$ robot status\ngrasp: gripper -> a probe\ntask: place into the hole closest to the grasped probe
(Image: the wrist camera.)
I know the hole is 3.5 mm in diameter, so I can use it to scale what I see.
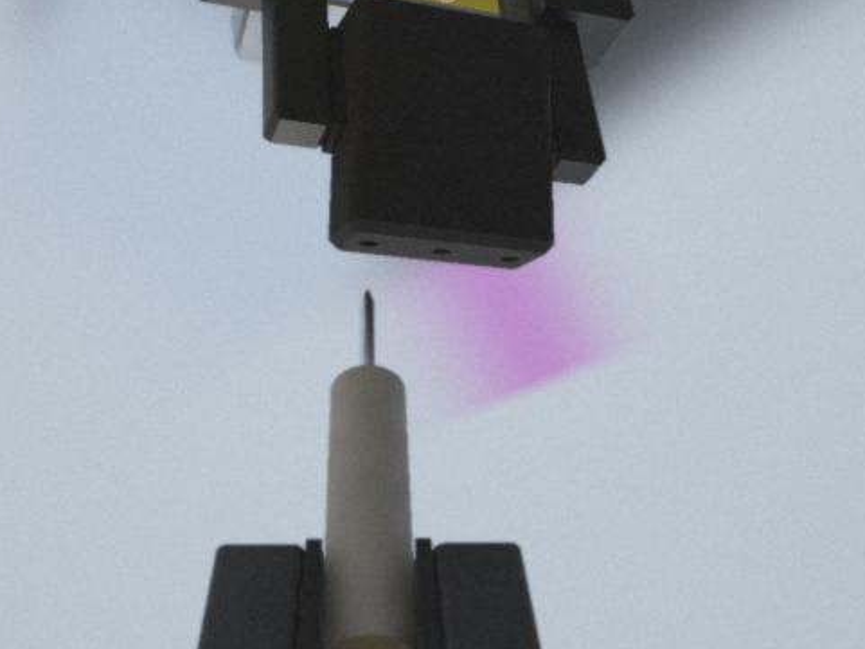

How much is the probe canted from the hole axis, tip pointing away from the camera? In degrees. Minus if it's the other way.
+38
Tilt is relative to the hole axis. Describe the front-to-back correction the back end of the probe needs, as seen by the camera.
Leaning away from the camera
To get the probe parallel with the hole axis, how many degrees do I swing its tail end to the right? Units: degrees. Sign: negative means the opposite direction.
-1
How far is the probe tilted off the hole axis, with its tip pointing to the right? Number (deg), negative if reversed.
-1
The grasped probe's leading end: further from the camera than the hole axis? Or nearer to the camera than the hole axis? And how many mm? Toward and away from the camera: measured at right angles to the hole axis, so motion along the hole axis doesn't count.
2.3 mm nearer
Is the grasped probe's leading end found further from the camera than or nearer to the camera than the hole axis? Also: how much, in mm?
2.3 mm nearer
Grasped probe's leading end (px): (367, 289)
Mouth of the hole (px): (368, 243)
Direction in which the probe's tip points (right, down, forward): [-0.01, -0.55, 0.83]
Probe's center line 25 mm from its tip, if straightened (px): (363, 442)
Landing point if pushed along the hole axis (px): (368, 240)
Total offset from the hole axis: 2.3 mm
